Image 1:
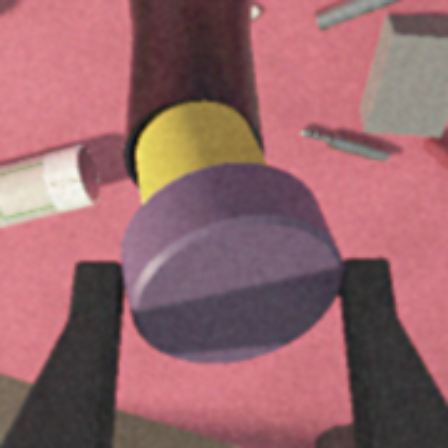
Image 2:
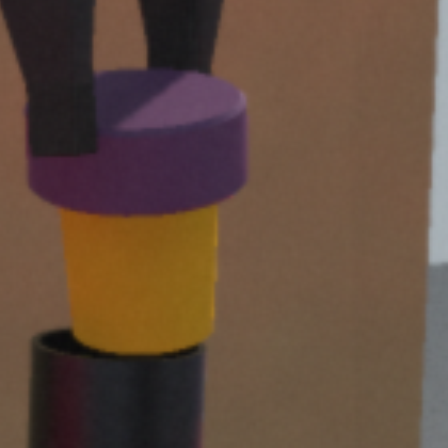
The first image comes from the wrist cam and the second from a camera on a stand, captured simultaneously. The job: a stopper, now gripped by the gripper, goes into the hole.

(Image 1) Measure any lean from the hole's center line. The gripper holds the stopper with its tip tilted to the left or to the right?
The tip is tilted to the left.
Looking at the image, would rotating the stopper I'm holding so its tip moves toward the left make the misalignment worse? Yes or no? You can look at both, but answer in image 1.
Yes
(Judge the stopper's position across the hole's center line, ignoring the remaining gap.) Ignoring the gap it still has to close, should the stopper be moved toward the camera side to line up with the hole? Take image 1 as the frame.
No
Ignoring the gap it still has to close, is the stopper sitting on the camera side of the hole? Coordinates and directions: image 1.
Yes
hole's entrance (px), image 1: (194, 158)
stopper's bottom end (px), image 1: (195, 151)
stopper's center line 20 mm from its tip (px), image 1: (215, 219)
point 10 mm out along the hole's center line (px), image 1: (195, 191)
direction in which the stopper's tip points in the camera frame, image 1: [-0.20, -0.71, 0.68]
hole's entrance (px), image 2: (118, 343)
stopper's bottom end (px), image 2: (142, 328)
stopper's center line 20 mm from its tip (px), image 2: (139, 213)
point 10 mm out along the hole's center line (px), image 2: (121, 283)
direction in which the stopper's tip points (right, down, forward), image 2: [0.04, 0.98, 0.20]
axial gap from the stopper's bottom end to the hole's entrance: 3 mm
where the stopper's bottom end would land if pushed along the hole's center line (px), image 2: (142, 347)
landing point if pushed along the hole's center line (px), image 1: (194, 141)
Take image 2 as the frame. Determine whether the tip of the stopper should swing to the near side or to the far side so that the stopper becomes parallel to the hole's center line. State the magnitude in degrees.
9° to the near side
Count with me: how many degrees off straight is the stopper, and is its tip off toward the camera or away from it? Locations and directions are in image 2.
9 degrees, away from the camera.
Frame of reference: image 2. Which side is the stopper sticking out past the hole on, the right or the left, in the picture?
right
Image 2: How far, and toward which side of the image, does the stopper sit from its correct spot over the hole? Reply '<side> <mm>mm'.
right 4mm
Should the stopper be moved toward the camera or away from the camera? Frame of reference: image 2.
away from the camera
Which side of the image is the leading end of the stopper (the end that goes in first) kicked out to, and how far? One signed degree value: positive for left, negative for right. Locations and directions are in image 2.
-4°
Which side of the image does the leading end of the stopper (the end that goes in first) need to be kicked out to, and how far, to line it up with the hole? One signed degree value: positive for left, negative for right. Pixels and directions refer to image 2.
4°
